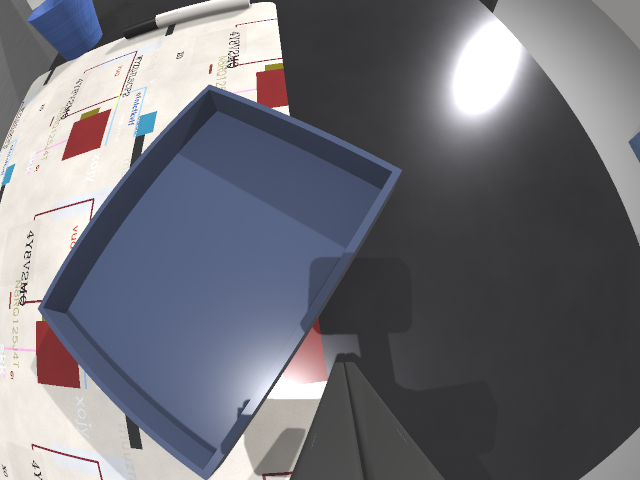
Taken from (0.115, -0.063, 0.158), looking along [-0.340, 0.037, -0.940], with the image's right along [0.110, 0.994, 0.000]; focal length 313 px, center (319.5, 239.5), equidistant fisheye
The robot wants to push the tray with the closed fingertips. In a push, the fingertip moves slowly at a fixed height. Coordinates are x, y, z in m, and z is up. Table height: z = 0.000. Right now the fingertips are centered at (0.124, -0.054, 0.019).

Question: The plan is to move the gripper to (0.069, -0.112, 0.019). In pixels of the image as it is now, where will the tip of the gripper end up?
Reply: (209, 259)

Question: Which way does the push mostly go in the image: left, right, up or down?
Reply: left

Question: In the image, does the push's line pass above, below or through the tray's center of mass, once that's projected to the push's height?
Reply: Through it

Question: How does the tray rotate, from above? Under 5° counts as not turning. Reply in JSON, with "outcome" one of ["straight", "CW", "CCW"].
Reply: {"outcome": "straight"}

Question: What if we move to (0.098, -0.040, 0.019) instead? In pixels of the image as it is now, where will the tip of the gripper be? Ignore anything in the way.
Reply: (367, 306)

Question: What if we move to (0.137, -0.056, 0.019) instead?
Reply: (342, 396)

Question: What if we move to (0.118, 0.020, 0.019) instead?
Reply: (490, 326)

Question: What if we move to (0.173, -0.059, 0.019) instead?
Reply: (344, 471)
